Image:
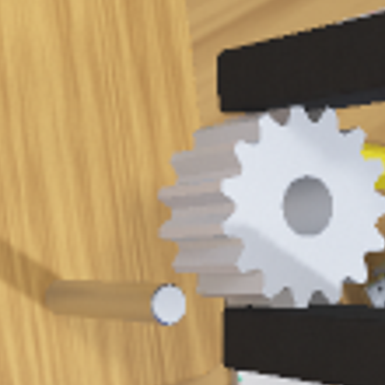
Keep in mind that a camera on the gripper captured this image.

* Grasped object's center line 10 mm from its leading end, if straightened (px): (283, 209)
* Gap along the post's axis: 17.4 mm

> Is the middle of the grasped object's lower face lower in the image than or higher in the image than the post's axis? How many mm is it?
15.1 mm higher

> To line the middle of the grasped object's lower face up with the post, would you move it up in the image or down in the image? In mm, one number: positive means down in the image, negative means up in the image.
+15.1
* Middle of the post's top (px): (169, 304)
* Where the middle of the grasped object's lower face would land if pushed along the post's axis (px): (170, 216)
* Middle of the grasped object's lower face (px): (238, 212)

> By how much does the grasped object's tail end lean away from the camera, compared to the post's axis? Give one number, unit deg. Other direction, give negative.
-1

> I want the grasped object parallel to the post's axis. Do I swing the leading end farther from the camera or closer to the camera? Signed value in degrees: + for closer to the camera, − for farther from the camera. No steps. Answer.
+1
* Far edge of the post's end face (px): (185, 304)

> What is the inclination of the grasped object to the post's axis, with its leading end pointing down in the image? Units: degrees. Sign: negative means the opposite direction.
+1
